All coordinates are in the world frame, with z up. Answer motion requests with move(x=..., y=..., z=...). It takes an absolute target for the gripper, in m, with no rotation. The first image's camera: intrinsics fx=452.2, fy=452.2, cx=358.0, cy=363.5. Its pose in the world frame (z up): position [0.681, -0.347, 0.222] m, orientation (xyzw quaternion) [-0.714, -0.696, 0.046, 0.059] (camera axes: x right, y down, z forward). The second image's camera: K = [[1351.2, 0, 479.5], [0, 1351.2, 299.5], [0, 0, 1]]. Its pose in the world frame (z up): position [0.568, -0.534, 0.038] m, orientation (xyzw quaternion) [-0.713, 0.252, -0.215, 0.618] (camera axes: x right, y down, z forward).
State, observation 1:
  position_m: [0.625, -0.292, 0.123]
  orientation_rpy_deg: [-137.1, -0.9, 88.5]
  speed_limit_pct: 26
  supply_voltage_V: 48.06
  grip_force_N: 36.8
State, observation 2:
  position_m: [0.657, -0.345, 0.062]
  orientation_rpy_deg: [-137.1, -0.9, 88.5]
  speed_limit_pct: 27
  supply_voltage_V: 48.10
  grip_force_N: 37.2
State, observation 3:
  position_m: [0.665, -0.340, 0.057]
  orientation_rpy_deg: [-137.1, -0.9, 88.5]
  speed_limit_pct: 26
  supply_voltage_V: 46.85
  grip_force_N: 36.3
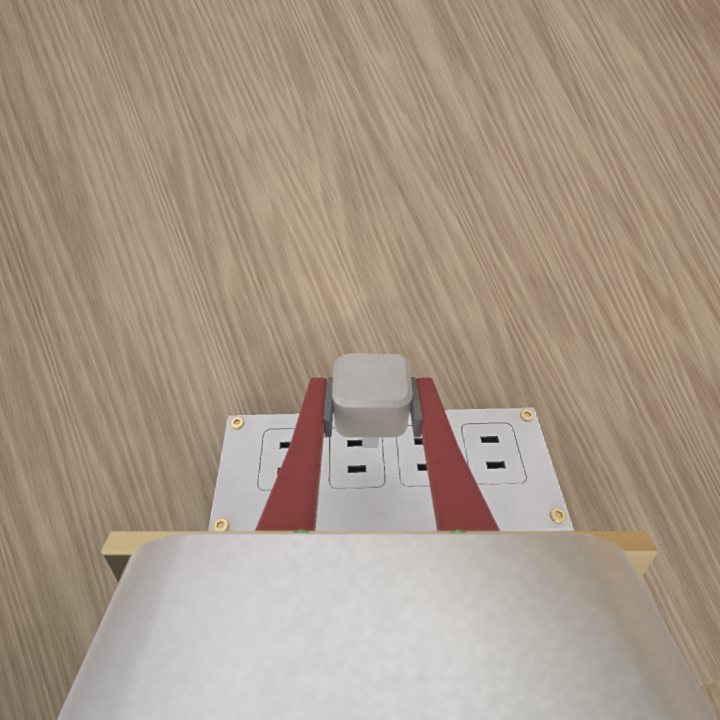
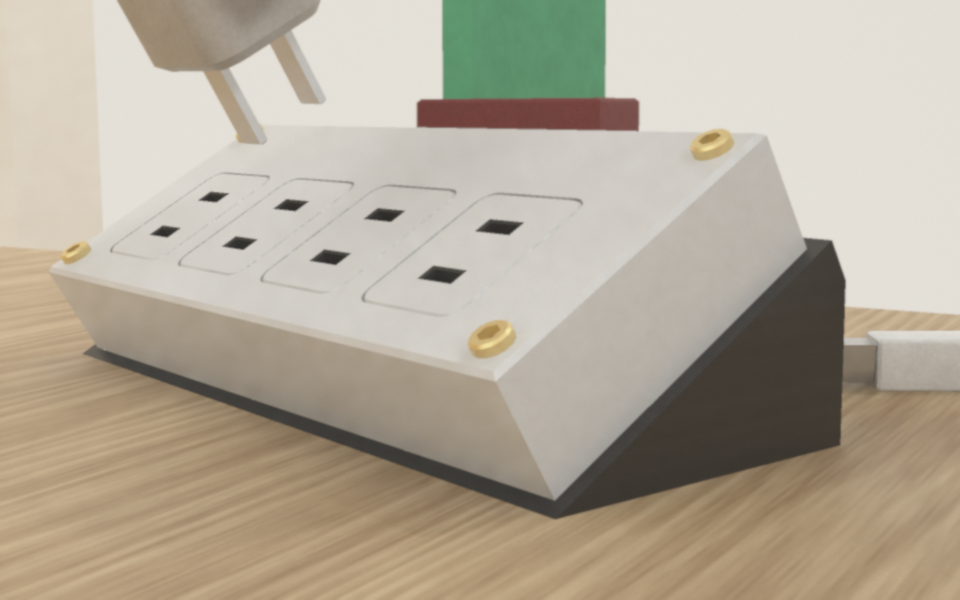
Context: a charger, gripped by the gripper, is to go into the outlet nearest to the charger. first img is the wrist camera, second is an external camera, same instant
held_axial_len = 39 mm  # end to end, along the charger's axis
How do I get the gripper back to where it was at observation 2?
move(x=0.657, y=-0.345, z=0.062)
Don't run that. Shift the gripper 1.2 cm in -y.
move(x=0.665, y=-0.352, z=0.057)
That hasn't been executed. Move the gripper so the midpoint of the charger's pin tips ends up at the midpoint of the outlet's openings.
move(x=0.675, y=-0.346, z=0.038)
